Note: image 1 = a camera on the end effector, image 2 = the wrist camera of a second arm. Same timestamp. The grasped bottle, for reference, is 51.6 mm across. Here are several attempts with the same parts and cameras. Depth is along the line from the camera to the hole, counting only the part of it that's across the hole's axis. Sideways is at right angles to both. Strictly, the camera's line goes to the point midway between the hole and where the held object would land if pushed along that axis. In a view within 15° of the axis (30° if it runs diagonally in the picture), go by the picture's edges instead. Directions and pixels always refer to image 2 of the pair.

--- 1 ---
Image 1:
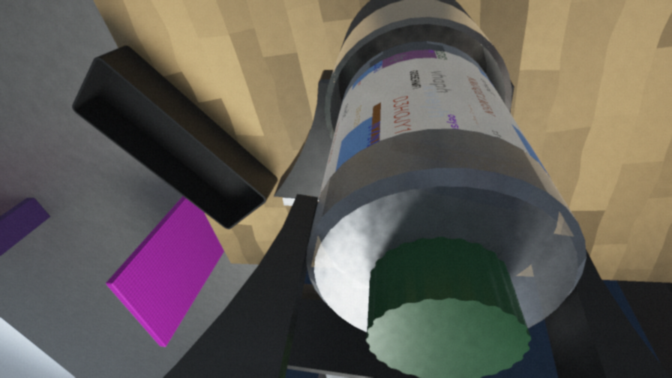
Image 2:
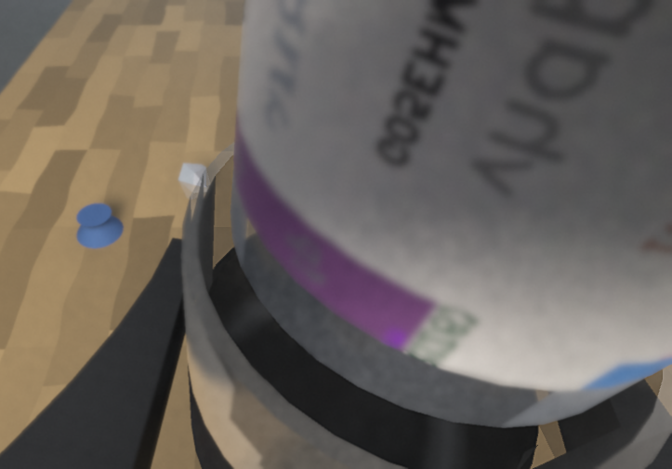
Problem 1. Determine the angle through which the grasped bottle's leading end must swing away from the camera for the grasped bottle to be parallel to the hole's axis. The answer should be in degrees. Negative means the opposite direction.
0
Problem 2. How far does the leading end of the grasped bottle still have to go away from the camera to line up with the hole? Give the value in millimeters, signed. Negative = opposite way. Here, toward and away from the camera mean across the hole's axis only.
0.0
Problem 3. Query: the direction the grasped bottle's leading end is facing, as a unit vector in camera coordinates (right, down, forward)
[-0.09, 0.68, 0.73]

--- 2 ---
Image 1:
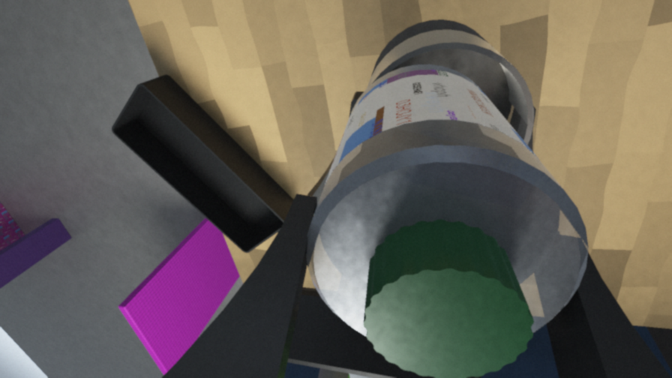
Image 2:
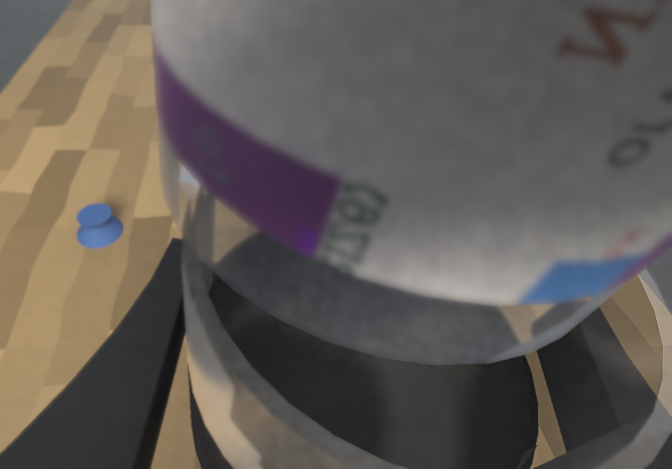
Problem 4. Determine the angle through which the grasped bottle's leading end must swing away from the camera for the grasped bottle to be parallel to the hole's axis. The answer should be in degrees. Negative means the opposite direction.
3
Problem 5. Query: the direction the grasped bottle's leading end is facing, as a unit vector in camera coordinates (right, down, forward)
[-0.12, 0.70, 0.70]

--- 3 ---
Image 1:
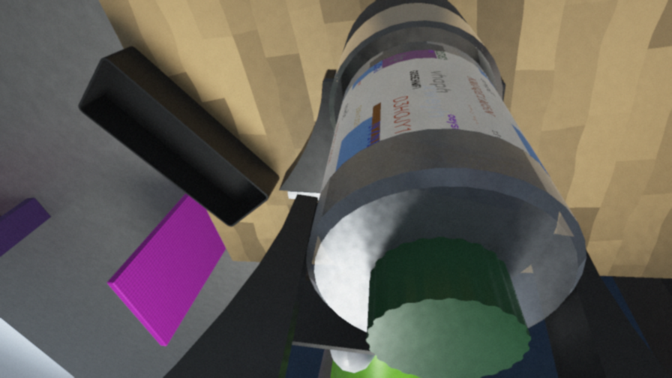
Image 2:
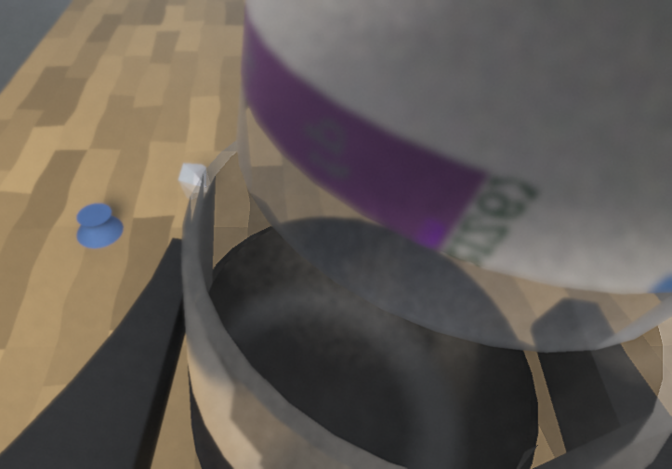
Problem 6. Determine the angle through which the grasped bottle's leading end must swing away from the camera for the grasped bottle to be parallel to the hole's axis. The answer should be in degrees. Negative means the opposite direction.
0
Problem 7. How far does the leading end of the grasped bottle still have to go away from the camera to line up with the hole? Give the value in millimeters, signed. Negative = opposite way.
-2.6
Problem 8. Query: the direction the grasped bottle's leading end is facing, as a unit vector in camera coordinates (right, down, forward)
[-0.09, 0.68, 0.73]

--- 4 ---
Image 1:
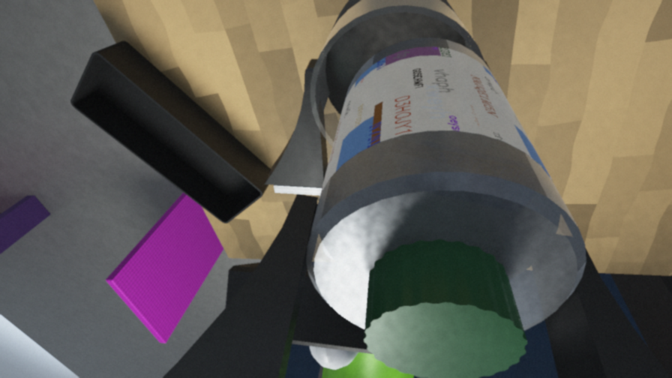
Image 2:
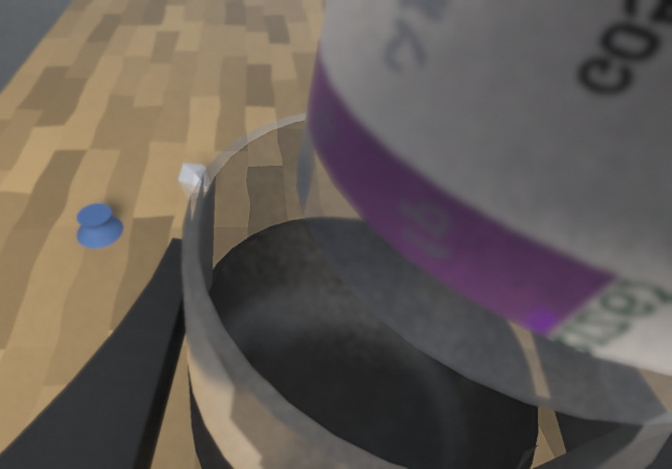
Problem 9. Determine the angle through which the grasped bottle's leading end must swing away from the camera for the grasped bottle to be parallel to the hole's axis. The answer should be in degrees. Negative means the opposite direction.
-1
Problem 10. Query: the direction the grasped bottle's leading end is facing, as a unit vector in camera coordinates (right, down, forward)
[-0.07, 0.66, 0.74]
